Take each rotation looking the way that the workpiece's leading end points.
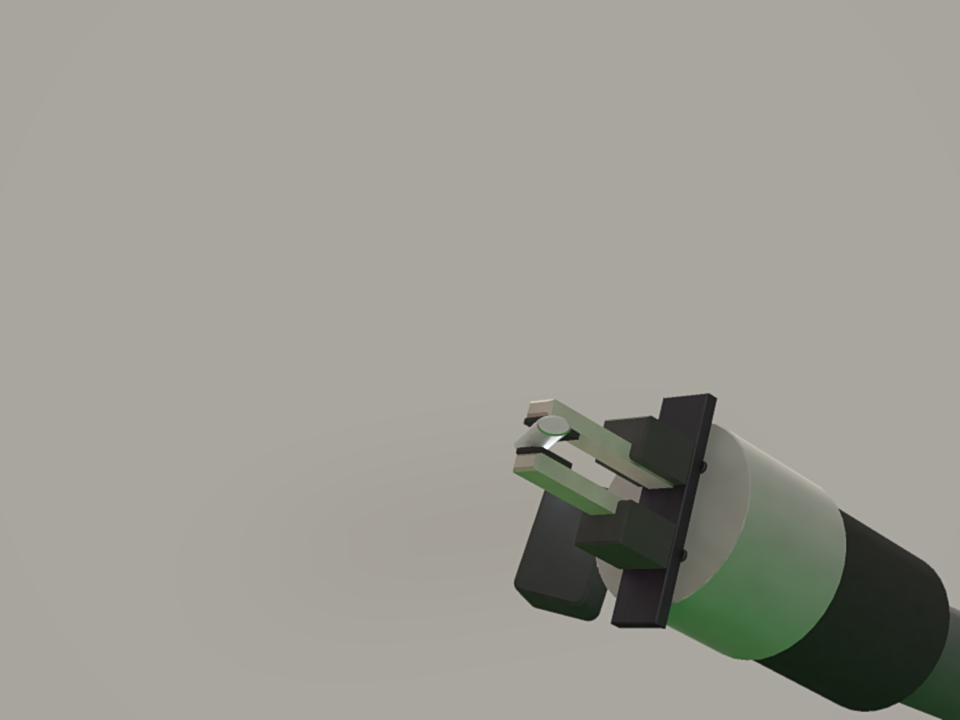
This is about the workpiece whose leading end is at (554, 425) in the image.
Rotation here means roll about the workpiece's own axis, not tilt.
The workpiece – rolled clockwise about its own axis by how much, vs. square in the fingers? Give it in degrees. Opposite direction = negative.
10.1

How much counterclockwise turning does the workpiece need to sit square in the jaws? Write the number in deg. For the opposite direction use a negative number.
10.1

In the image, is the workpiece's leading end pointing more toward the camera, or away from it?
toward
